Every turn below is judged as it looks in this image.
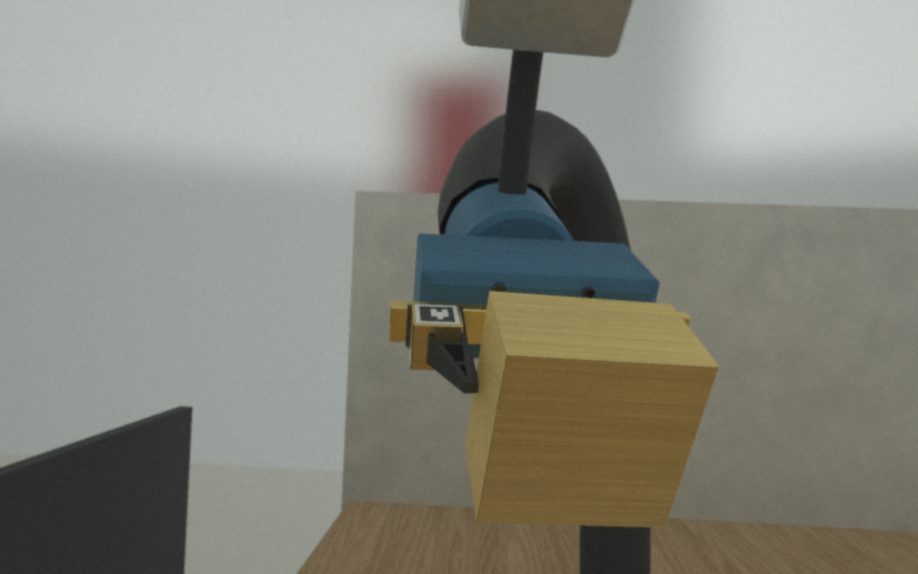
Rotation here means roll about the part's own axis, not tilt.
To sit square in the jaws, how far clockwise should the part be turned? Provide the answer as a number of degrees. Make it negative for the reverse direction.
-2
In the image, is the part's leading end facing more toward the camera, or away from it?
Toward
